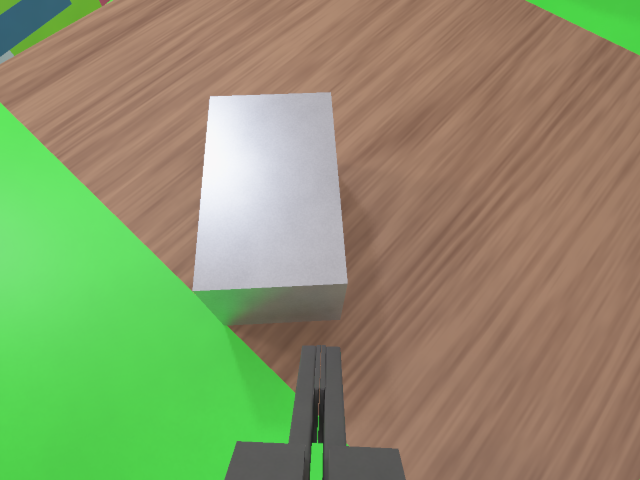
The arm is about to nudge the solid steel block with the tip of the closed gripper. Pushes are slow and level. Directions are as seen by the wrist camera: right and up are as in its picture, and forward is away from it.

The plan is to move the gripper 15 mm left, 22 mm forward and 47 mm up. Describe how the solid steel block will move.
It slides along with almost no turn.

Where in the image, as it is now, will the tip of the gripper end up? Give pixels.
(287, 244)

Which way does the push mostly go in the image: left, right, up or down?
up

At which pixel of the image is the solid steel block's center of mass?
(276, 210)

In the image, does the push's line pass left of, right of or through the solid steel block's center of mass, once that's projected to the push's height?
Through it

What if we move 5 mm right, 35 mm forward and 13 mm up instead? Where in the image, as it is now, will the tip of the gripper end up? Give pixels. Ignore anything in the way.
(331, 316)

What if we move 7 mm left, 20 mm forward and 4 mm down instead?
(303, 361)

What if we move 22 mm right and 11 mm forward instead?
(374, 359)

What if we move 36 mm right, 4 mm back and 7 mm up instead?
(417, 354)
